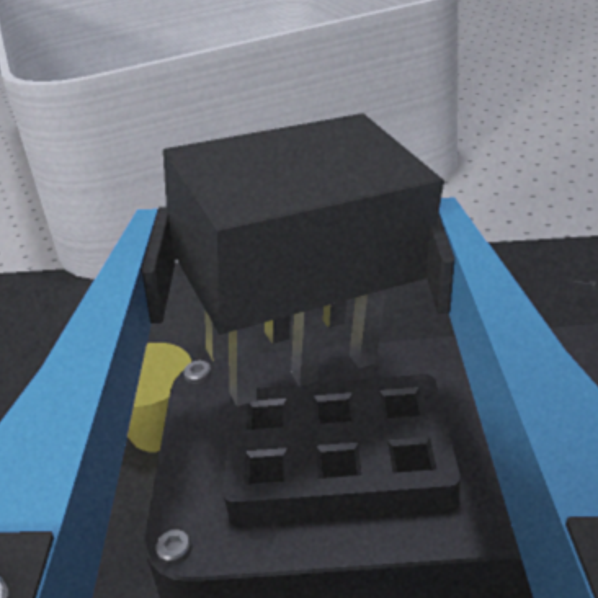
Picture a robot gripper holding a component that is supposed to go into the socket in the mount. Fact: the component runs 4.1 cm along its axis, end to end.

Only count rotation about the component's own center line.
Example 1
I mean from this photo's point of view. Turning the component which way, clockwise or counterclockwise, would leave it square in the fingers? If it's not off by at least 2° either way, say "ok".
clockwise
